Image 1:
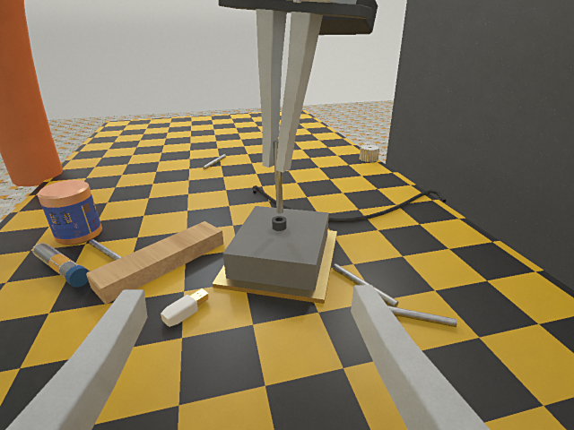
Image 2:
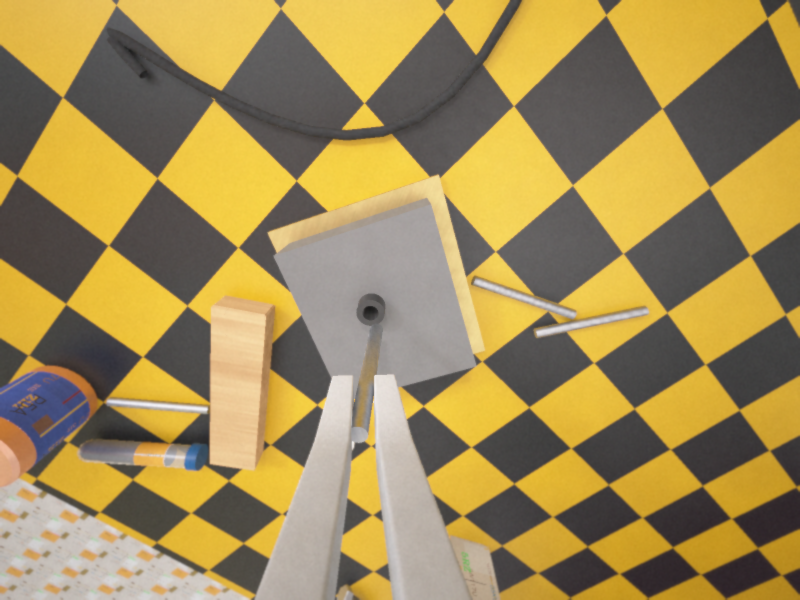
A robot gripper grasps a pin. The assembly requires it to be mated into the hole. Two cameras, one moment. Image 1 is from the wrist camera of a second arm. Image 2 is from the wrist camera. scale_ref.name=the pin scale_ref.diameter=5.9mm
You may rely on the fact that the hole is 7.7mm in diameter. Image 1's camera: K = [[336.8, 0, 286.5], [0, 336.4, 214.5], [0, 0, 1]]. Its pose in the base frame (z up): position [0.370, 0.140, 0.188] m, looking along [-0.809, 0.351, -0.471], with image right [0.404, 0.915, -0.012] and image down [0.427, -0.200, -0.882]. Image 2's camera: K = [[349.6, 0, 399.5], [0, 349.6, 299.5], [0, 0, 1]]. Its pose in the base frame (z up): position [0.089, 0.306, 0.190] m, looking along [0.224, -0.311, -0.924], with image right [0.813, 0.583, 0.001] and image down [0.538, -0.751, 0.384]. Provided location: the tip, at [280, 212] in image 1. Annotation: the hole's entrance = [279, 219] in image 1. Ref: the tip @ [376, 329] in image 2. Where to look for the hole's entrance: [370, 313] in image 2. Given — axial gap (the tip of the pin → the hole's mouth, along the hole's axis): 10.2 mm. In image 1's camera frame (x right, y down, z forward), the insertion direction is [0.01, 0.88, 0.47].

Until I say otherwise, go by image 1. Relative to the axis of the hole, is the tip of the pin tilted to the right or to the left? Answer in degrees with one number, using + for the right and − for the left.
1
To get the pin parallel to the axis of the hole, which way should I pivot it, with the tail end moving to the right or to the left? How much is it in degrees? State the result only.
right, 1°
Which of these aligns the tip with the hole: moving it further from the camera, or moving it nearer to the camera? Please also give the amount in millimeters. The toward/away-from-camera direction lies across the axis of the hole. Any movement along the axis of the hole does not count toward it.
further, 5 mm
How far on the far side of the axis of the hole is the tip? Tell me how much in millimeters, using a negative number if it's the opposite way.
-5
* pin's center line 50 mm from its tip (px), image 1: [277, 158]
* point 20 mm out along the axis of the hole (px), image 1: [278, 199]
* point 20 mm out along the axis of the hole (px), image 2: [366, 332]
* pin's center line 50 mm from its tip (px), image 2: [363, 401]
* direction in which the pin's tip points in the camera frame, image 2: [0.02, -0.39, 0.92]
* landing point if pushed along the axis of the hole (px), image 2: [377, 319]
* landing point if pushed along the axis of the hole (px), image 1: [280, 221]
